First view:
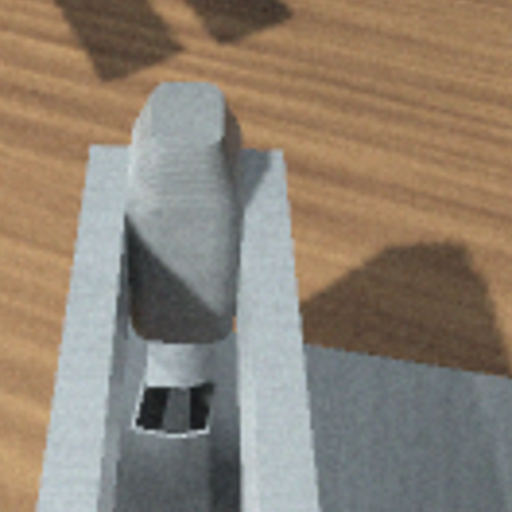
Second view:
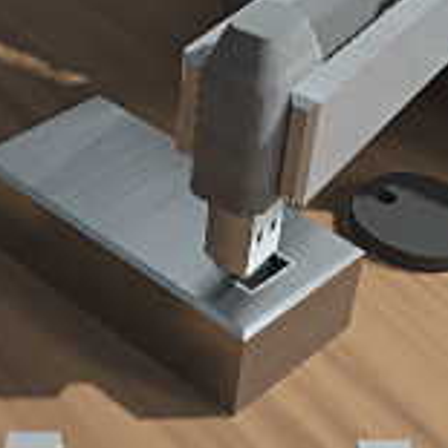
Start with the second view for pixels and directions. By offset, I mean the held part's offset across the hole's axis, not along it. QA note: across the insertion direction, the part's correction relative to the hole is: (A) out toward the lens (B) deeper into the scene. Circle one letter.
B
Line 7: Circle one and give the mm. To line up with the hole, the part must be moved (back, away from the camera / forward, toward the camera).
Back, away from the camera, 2 mm
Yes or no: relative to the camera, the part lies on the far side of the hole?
No
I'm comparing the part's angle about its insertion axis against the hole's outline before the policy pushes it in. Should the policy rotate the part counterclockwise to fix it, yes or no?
No.
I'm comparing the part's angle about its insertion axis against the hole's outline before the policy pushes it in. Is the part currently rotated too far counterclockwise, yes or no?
Yes.
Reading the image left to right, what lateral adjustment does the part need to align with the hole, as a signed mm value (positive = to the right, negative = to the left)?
+2 mm
